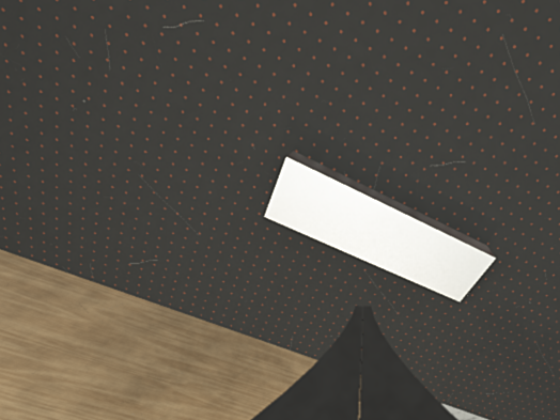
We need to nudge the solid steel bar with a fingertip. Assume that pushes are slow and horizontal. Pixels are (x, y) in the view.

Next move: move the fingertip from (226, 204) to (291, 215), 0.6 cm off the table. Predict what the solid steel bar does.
It slides along with almost no turn.
